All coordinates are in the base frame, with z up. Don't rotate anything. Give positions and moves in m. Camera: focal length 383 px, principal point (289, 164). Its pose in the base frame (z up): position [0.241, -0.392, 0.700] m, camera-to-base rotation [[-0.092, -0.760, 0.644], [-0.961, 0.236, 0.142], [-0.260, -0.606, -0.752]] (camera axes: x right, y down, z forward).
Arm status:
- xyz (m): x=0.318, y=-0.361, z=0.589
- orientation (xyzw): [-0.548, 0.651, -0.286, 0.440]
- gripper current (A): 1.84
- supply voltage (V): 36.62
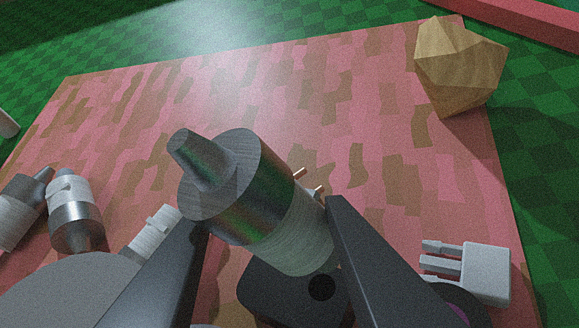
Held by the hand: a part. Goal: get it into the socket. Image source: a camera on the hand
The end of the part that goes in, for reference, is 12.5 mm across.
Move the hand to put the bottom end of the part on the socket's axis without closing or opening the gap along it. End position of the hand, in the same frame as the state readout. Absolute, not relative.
x=0.318, y=-0.353, z=0.589
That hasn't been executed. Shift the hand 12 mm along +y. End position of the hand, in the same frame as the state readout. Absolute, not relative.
x=0.318, y=-0.349, z=0.589
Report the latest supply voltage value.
36.62 V
